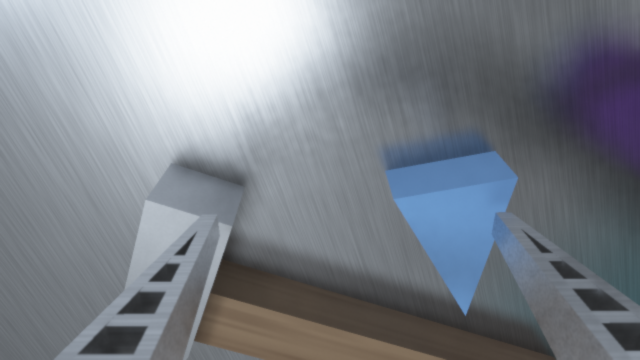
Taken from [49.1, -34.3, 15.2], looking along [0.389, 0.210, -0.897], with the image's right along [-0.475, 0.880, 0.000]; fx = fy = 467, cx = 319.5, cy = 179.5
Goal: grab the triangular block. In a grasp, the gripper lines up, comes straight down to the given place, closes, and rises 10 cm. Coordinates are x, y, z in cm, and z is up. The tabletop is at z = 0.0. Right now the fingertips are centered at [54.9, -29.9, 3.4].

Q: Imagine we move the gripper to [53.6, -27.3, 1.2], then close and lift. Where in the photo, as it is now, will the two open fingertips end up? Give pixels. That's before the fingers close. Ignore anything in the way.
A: [317, 193] and [558, 191]

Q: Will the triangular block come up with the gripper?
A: Yes

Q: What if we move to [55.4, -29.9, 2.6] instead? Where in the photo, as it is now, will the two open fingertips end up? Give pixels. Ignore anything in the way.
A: [218, 221] and [476, 219]

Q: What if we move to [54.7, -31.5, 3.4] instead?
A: [172, 197] and [455, 194]

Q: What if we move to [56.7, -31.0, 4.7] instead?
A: [149, 279] and [439, 277]

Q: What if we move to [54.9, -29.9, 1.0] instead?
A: [232, 188] and [470, 187]

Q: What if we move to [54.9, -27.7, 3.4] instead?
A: [285, 254] and [551, 252]
